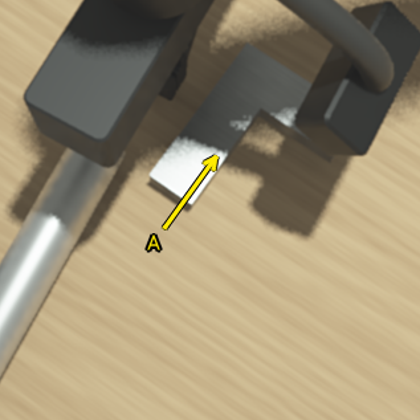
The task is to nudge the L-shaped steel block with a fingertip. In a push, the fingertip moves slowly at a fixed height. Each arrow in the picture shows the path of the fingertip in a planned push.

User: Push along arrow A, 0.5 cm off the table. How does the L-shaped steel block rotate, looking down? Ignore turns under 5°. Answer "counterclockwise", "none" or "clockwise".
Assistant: none
